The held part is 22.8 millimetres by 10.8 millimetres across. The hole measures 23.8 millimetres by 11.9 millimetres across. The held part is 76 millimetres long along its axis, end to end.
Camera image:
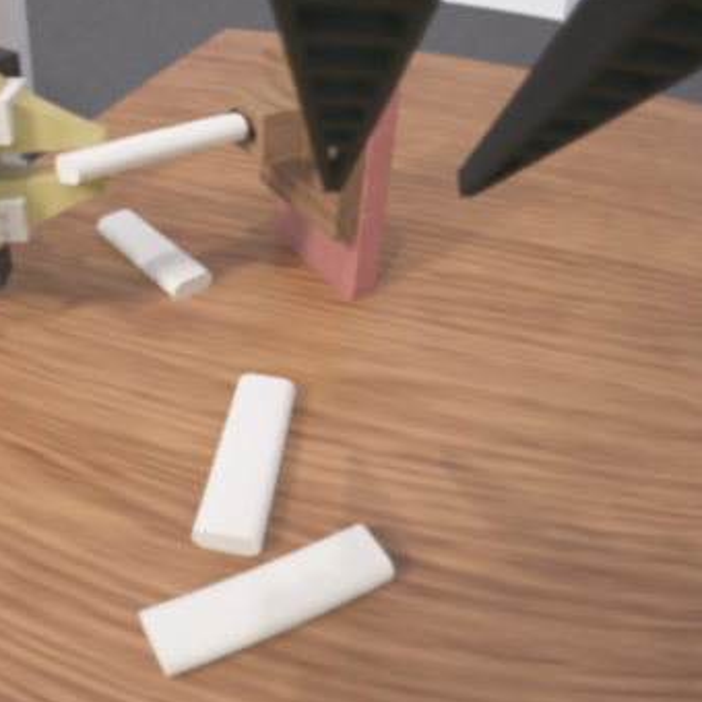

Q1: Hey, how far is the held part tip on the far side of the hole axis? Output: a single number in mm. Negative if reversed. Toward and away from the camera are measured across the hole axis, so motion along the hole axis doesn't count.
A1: 2.5
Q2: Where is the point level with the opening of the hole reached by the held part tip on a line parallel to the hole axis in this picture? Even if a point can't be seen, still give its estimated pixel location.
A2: (239, 126)
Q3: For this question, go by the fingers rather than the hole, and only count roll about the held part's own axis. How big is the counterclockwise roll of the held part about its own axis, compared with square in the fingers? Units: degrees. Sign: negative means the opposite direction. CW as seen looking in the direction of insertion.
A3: 22.0
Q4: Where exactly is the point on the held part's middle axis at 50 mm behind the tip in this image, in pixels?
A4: (127, 153)
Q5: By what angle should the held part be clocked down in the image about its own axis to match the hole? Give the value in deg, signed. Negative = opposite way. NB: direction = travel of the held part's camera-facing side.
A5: 22.1
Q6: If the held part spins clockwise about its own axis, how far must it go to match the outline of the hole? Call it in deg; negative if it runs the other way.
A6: 22.1
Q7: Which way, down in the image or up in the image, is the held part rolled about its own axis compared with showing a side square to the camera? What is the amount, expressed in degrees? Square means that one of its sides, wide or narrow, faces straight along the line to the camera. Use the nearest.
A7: down, 4.5°
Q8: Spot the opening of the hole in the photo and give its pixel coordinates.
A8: (242, 126)
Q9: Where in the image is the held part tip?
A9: (231, 127)
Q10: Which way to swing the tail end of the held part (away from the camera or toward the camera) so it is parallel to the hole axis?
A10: away
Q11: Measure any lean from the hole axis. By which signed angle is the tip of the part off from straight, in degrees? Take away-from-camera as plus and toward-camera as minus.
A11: +8.1°
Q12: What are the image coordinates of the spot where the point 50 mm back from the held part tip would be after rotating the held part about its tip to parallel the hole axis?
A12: (120, 149)
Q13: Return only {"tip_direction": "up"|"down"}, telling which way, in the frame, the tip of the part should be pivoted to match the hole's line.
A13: {"tip_direction": "down"}
